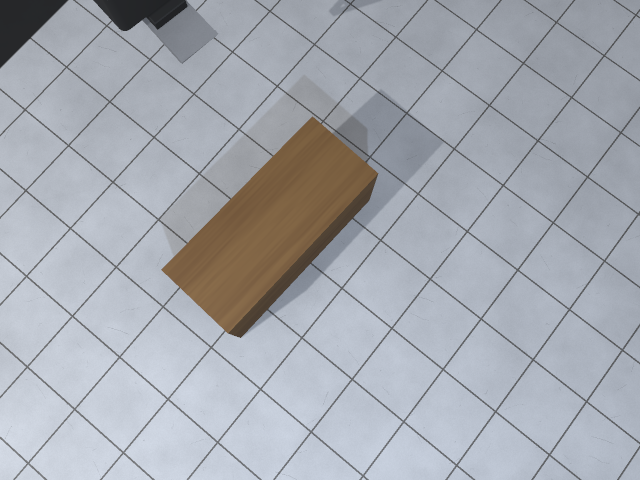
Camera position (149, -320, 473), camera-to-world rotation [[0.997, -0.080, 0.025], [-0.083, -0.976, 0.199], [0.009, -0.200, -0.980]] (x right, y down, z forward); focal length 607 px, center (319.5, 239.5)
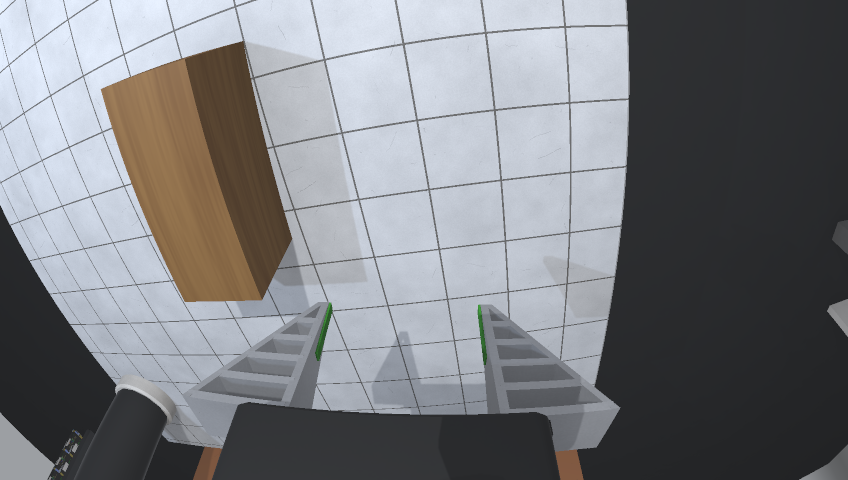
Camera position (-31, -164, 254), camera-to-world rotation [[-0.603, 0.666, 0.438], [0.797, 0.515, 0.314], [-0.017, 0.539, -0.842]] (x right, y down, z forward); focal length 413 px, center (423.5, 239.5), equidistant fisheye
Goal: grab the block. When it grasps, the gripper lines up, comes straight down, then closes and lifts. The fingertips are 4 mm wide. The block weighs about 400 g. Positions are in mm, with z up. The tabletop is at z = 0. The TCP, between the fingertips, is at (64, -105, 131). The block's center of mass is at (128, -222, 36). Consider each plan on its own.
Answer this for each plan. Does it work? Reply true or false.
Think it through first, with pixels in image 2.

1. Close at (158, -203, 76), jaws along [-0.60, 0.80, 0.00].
Open fingertips: (150, 254) and (228, 257)
Their height above the table: 76 mm
Way in: clear.
Between the pads: nothing. They close 5 mm short of it.
Answer: false

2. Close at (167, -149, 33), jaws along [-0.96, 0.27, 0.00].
Open fingertips: (252, 287) and (303, 248)
Their height above the table: 33 mm
Way in: clear.
The fingers overlap it by 38 mm from their tips.
They meet a corner or a slope.
That's too steep for friction to hold.
Answer: false
